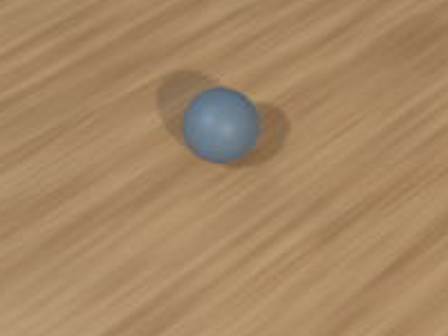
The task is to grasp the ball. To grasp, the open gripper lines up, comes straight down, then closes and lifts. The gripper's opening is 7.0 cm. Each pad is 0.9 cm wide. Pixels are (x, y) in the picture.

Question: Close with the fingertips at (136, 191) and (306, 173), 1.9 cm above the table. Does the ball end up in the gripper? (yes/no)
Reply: no
